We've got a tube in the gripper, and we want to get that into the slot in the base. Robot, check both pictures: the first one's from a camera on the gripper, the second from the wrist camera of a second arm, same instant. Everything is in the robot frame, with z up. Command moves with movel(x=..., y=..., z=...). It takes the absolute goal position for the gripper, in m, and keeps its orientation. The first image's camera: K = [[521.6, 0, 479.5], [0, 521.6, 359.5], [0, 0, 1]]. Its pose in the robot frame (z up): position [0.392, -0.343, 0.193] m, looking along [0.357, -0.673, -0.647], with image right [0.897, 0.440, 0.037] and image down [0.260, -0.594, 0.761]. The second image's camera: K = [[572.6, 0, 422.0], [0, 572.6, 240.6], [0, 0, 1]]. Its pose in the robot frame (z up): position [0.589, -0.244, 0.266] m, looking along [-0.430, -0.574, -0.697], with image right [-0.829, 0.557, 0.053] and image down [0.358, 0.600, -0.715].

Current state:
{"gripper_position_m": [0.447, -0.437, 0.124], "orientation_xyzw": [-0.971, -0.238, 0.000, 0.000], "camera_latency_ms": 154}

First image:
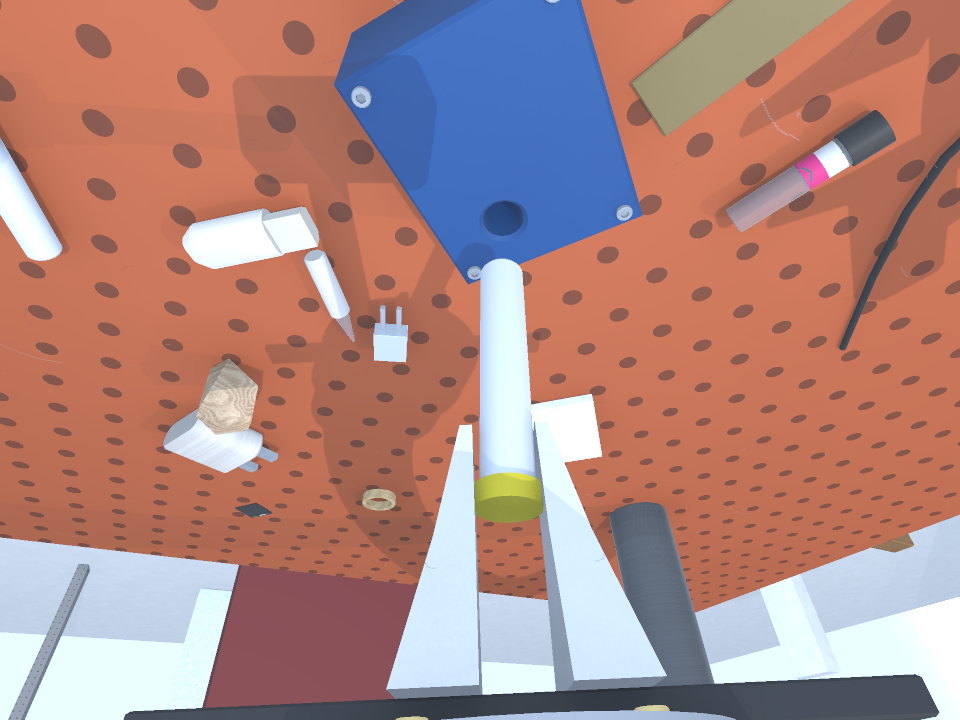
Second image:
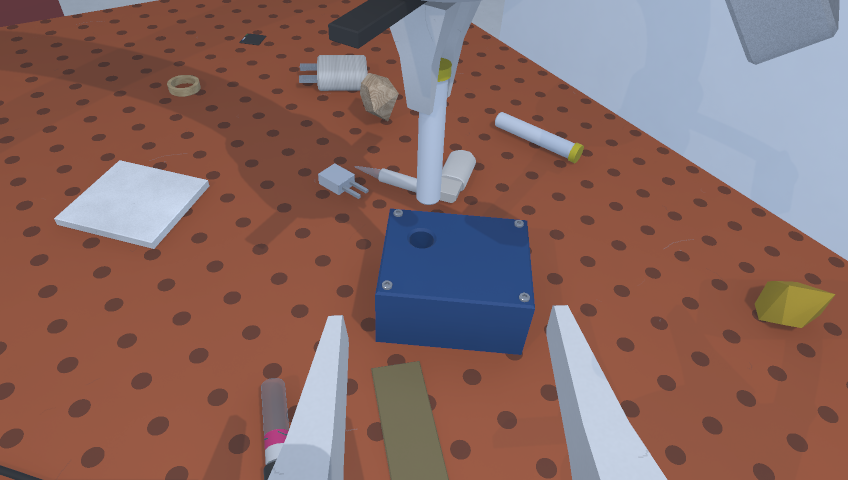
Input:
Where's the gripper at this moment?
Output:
[0.447, -0.437, 0.124]
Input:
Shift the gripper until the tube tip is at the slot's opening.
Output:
movel(x=0.450, y=-0.437, z=0.096)
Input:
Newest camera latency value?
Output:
154 ms
